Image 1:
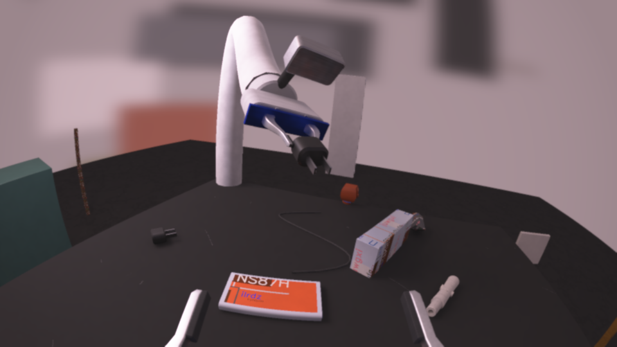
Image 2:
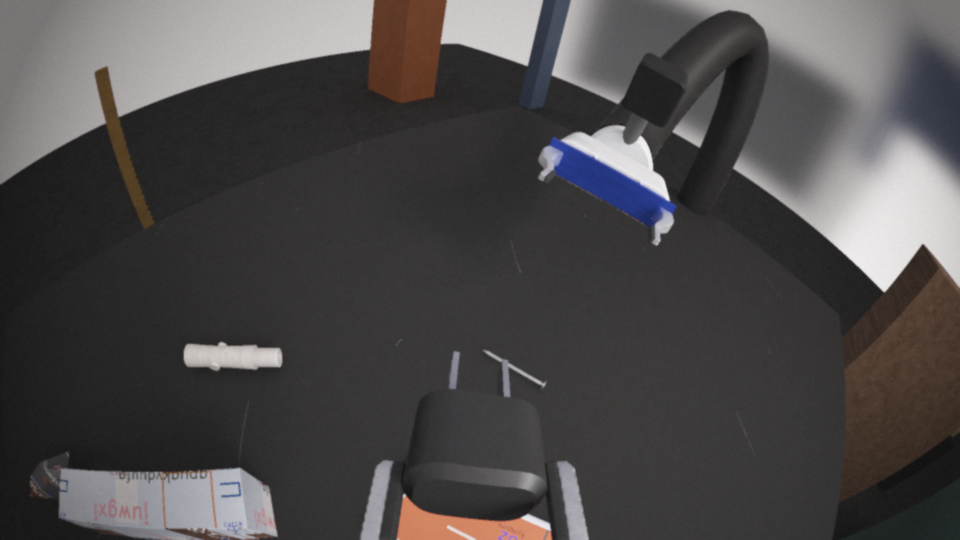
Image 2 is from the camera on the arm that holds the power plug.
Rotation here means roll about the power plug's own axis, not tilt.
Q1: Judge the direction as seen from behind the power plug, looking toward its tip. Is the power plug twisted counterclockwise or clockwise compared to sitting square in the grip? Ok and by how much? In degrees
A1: clockwise, 11 degrees
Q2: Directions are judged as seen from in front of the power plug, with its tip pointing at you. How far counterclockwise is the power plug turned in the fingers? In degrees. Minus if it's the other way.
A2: 11
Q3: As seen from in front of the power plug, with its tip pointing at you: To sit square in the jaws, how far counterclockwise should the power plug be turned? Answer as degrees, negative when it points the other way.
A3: -11
